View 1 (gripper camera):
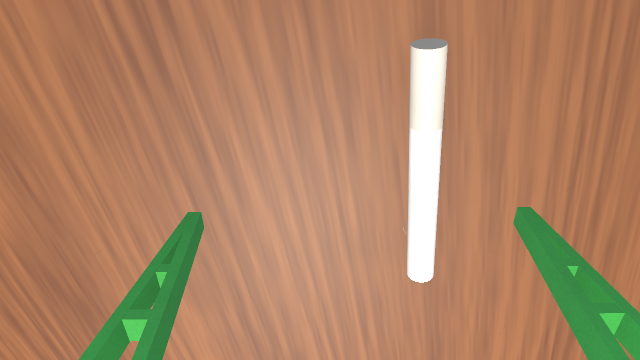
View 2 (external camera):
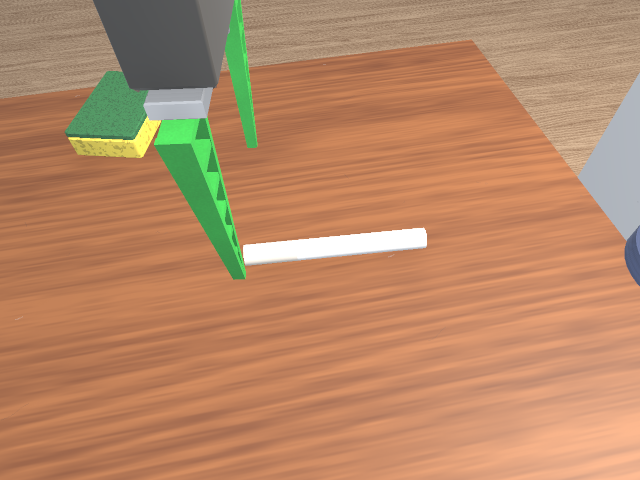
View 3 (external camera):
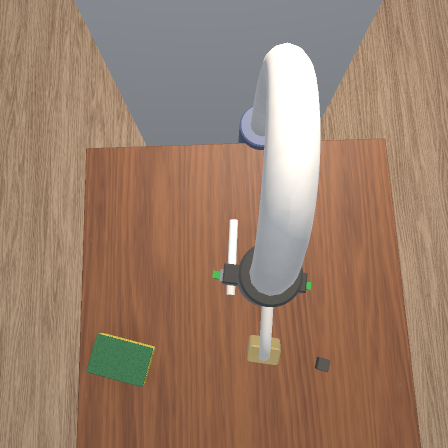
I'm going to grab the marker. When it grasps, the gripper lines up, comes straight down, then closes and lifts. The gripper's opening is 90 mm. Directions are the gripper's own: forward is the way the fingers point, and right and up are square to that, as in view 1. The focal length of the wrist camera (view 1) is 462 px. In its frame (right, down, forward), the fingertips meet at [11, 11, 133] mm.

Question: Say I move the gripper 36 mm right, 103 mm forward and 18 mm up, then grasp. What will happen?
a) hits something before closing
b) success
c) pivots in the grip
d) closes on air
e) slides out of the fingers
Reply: b

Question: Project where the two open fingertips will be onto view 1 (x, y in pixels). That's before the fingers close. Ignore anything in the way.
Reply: [323, 47] and [521, 44]

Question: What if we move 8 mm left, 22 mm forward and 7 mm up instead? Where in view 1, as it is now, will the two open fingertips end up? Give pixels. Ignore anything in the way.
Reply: [187, 161] and [468, 156]

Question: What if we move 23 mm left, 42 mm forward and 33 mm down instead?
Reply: [181, 221] and [404, 217]
